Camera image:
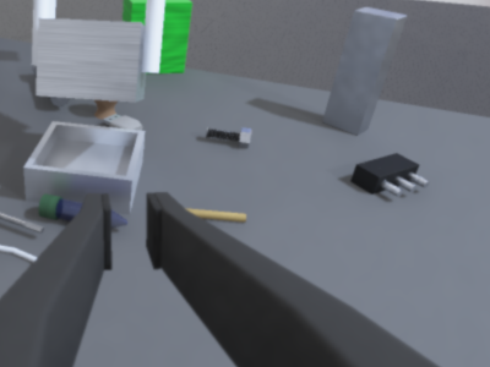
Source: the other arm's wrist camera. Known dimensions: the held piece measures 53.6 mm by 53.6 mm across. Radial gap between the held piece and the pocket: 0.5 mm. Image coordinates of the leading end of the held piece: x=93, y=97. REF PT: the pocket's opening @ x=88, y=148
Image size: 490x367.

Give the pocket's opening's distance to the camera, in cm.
31.1 cm
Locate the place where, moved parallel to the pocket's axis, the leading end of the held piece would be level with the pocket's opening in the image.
x=92, y=147
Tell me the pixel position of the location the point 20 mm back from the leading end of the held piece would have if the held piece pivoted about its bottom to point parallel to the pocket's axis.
x=94, y=63
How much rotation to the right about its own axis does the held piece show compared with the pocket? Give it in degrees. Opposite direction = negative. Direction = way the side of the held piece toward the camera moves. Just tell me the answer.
0.3
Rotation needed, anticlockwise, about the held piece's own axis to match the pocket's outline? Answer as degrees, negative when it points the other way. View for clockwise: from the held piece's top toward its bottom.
-0.3
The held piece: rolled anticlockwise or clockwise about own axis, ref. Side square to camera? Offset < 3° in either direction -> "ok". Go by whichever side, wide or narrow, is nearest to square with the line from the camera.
clockwise
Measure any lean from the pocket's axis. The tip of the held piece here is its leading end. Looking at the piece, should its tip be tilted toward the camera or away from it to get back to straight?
away
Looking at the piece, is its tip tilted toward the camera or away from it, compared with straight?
toward
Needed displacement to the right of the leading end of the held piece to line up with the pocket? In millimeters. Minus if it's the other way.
-2.7
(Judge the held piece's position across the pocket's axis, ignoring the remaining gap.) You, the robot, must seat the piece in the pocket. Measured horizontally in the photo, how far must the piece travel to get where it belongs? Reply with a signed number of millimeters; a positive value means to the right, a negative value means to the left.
-2.7 mm
